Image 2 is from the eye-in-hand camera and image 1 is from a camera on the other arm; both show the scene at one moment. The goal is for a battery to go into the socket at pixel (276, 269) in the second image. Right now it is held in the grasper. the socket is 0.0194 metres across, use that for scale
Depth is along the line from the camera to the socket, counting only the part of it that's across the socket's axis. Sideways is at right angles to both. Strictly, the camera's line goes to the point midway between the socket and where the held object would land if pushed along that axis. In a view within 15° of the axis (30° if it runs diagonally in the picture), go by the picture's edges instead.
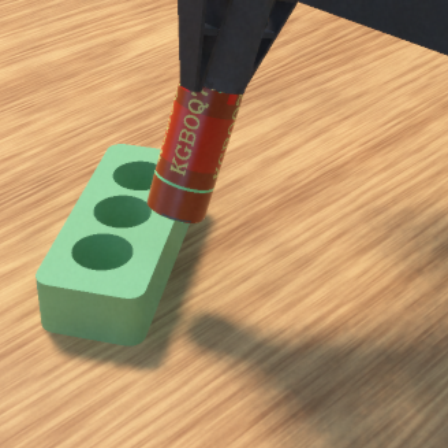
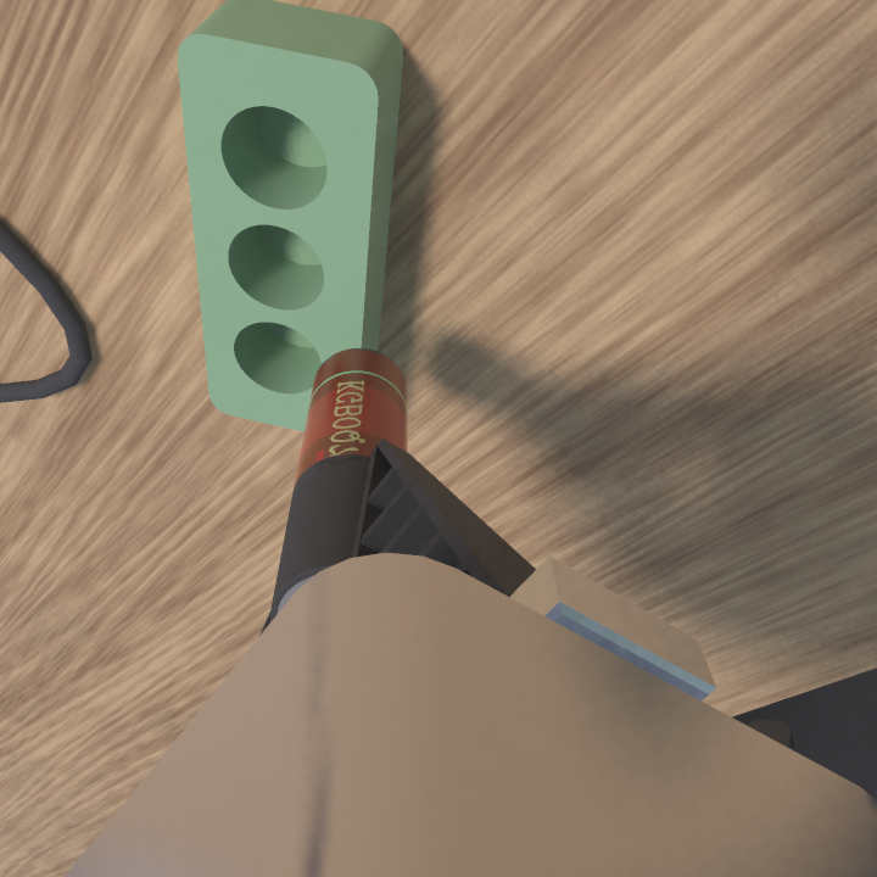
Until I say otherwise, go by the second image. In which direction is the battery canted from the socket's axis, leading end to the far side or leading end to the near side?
Far side

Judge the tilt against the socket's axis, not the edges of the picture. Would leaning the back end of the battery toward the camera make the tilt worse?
Yes

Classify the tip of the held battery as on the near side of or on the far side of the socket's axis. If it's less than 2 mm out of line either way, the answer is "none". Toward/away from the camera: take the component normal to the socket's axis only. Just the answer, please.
Far side

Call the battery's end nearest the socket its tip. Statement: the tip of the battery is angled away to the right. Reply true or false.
false

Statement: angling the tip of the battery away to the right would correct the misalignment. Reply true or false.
true

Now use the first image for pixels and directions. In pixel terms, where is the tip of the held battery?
[175, 210]

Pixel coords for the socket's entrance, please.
[122, 211]

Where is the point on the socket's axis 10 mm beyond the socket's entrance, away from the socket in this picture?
[121, 184]

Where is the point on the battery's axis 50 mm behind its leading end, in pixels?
[226, 36]

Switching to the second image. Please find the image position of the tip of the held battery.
[360, 389]

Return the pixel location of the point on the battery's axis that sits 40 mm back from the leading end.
[349, 510]

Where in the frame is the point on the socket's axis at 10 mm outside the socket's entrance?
[258, 298]

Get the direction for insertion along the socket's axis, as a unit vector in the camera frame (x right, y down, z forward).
[0.19, -0.68, 0.70]

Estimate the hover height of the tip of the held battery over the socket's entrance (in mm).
13 mm

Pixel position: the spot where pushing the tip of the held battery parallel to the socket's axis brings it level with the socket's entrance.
[376, 349]

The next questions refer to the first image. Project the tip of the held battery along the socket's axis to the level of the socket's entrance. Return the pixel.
[174, 246]

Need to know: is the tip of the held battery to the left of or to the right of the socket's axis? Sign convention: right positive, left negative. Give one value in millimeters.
+17

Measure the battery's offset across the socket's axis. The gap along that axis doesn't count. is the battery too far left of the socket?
no
